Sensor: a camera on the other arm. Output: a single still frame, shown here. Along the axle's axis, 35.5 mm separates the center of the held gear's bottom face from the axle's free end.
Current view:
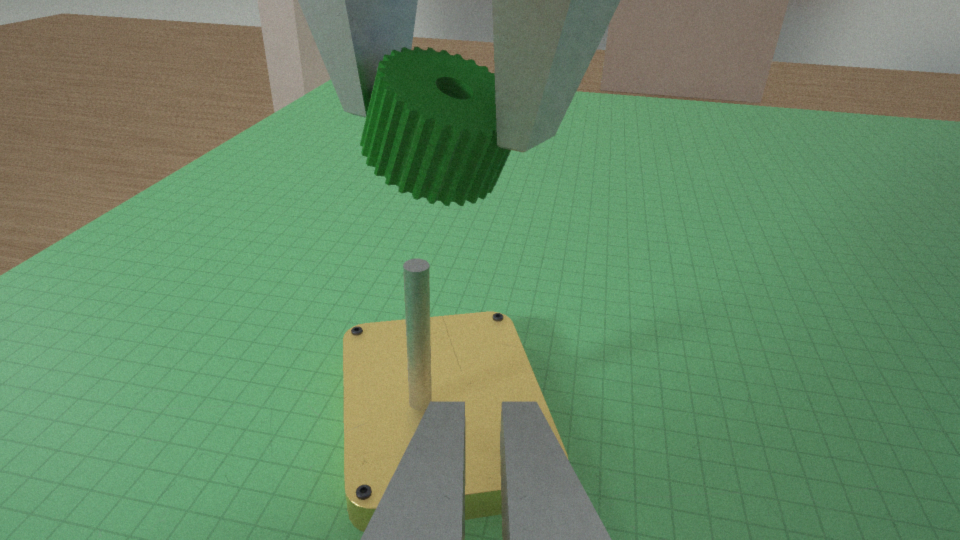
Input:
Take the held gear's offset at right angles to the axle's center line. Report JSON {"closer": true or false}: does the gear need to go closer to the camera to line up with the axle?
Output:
{"closer": false}
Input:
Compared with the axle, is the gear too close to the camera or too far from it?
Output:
Too close
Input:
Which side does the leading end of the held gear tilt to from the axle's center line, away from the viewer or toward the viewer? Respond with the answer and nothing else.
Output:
away
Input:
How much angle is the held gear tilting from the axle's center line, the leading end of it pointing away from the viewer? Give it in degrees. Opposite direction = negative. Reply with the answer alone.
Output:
15
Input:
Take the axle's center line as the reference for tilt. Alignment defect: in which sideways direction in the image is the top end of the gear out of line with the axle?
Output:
Right
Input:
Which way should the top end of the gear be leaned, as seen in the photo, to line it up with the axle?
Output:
Left
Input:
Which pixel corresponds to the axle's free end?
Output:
(416, 265)
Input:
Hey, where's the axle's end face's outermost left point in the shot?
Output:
(403, 265)
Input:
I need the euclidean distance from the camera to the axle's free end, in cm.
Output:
17.4 cm
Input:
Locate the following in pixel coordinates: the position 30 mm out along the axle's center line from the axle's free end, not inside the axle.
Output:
(413, 168)
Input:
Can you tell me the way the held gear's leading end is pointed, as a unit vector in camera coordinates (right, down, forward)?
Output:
[-0.32, 0.67, 0.66]
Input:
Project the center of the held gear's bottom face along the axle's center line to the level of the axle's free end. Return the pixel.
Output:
(432, 277)
